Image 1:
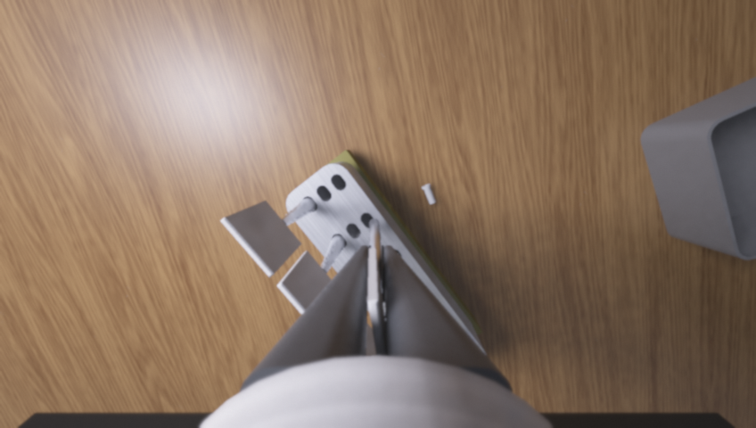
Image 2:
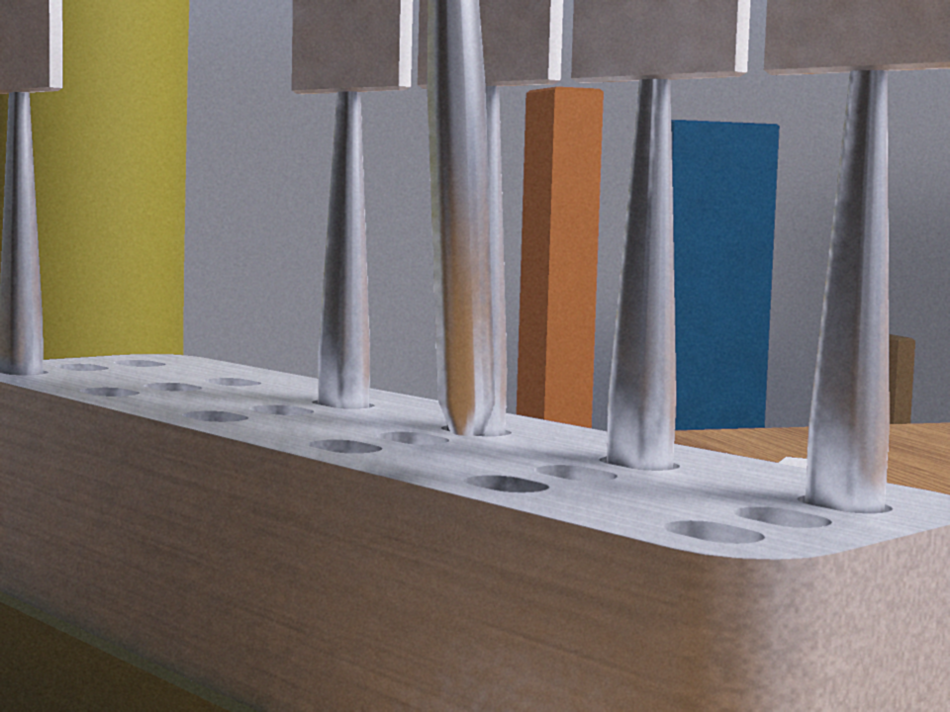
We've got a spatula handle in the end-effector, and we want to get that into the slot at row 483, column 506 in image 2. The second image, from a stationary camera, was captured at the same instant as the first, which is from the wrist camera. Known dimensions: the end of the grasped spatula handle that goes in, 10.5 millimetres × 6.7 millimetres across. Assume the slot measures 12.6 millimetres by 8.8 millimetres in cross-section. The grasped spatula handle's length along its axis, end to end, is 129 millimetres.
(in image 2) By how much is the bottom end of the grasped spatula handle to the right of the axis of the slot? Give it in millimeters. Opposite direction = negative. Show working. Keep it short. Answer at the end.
Leading end at [467, 432], slot at [506, 483]
Gap along the axis ≈ 6.7 mm
Pushed straight in, it lands at [465, 482]
Its miss has a component of 40.3 px left
Scale that way ≈ 7.54 px/mm
Offset = 40.3 / 7.54 = 5.3 mm
Answer: -5.3

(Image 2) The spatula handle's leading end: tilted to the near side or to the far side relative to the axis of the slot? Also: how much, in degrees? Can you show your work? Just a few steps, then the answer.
If it were straight, the spatula handle would be seen about 81° from end-on
It's seen about 81° from end-on
Its rear end leans 81 - 81 = 0°
Answer: 0°

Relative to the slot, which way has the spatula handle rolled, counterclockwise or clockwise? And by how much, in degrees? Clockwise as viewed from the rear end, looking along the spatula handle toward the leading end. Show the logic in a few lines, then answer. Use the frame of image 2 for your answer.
Across its leading end, its midline runs from [452, 433] to [482, 430]
Matched to the slot, that would run from [456, 434] to [478, 430]
So it's rolled about 29° clockwise
Answer: Clockwise, 29°

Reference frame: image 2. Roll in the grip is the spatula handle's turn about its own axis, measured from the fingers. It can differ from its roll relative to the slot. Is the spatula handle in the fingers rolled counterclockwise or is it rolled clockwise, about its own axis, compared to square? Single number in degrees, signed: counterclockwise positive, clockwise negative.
+7
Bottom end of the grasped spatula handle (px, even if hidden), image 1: [374, 224]
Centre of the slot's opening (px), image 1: [367, 220]
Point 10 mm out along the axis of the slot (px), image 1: [366, 224]
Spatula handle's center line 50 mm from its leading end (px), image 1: [375, 248]
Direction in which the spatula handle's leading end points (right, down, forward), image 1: [-0.02, -0.22, 0.97]
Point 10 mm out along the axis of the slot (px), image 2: [508, 409]
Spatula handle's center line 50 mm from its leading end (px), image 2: [454, 48]
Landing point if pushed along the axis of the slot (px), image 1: [375, 221]
